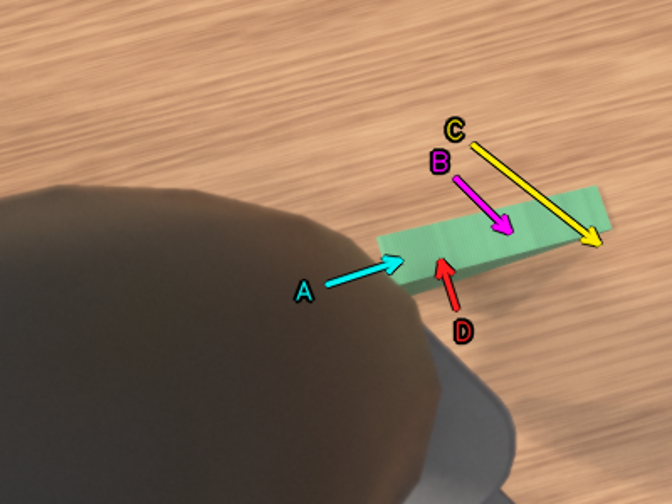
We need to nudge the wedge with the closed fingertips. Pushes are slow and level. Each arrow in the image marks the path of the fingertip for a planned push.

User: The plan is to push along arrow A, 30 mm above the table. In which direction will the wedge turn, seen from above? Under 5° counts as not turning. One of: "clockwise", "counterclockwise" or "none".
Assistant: none
